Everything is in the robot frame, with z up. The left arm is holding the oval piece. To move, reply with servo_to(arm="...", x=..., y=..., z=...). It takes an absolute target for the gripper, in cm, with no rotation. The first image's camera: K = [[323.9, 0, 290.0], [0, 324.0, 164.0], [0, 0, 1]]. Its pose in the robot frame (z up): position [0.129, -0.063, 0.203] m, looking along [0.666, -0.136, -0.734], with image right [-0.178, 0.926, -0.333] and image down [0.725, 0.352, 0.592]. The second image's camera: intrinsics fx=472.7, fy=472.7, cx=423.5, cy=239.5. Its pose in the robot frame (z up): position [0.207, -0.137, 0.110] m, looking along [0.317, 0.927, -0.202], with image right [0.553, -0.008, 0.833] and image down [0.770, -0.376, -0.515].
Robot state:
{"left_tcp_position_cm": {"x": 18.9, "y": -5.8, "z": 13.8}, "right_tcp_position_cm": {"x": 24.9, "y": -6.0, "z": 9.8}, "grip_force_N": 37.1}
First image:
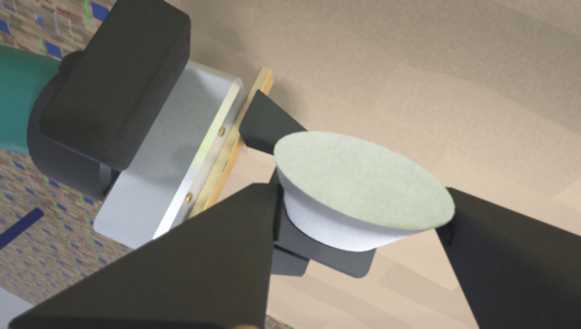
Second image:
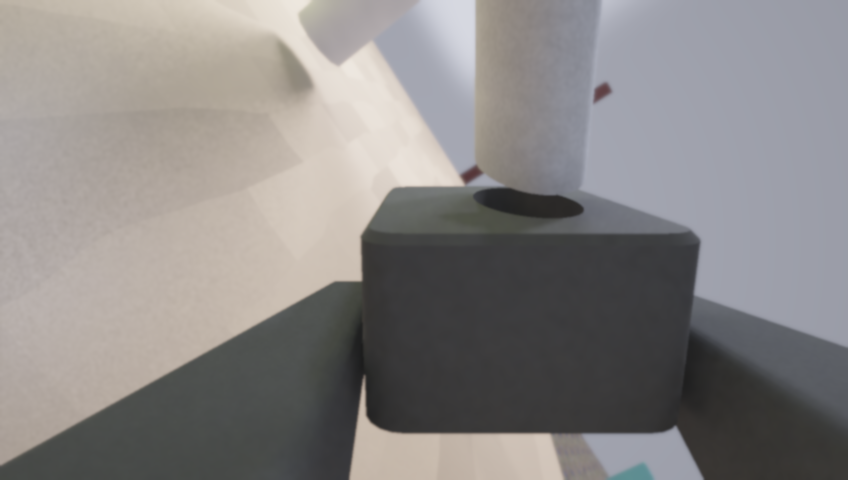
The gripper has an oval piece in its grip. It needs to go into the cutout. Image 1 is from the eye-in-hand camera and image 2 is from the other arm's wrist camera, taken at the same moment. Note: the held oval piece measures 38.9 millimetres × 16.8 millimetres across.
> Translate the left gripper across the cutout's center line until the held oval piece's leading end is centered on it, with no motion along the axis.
servo_to(arm="left", x=18.9, y=-5.8, z=13.8)
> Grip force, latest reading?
37.1 N
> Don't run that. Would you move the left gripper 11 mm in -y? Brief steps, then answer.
Now at {"x": 18.9, "y": -5.8, "z": 13.8}
Move by {"x": 0.0, "y": -1.1, "z": 0.0}
x: 18.9 + 0.0 = 18.9
y: -5.8 - 1.1 = -6.9
z: 13.8 + 0.0 = 13.8
Final answer: servo_to(arm="left", x=18.9, y=-6.9, z=13.8)
